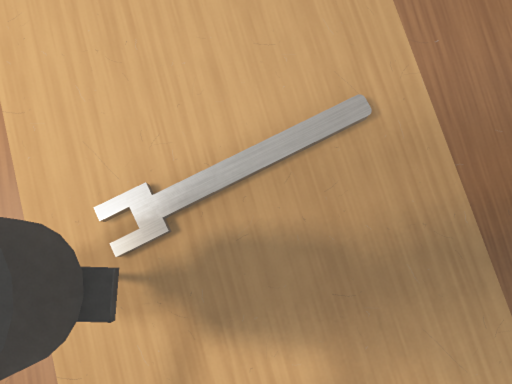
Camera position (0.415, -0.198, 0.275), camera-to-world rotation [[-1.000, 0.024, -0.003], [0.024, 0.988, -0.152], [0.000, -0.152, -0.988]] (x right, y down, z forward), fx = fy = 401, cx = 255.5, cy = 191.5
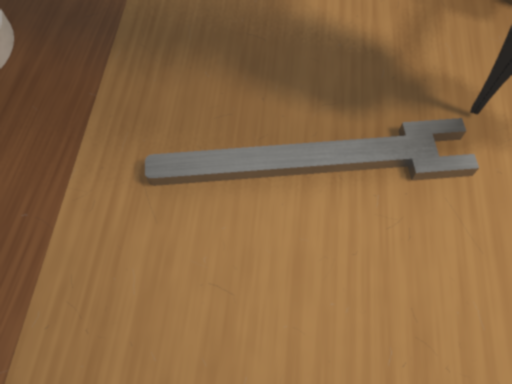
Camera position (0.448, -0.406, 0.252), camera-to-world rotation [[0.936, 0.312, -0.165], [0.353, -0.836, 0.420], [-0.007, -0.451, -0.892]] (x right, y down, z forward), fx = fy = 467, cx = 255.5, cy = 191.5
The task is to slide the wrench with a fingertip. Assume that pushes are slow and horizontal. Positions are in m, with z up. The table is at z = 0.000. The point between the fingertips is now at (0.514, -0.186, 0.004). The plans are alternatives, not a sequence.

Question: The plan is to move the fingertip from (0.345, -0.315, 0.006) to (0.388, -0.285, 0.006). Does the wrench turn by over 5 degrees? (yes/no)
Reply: no

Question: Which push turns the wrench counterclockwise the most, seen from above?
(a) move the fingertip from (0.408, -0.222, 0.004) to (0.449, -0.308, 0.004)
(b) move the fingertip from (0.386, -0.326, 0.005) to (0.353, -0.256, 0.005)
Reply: (a)

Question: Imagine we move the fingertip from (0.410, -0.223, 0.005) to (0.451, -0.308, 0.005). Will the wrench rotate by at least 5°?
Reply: Yes

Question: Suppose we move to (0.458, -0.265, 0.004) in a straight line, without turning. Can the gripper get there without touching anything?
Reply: No

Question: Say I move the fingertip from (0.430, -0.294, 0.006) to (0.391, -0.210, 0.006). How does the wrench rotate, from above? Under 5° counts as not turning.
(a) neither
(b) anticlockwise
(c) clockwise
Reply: c

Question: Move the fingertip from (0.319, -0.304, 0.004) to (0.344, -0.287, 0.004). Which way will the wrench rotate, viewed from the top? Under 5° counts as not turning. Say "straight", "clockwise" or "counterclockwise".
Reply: straight

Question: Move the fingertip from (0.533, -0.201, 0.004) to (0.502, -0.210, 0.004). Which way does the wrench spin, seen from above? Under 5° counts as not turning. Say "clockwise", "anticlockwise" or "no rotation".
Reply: no rotation
